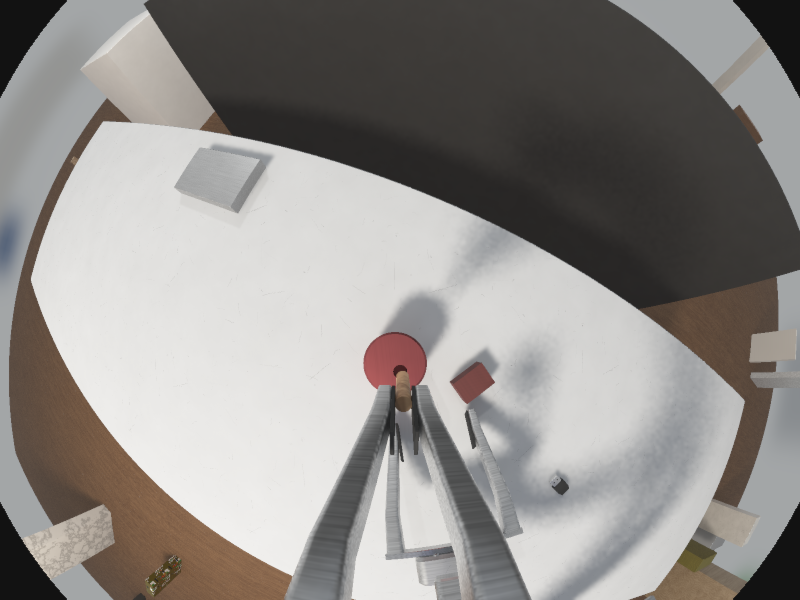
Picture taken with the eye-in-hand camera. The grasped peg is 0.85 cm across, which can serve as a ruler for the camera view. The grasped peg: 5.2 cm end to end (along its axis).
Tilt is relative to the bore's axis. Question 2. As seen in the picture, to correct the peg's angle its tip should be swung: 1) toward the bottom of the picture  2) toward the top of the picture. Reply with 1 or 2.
1

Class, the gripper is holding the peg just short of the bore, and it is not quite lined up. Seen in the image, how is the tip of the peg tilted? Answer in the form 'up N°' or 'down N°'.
up 8°

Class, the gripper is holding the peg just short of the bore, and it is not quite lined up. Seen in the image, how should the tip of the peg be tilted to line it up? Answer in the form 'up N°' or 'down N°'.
down 8°
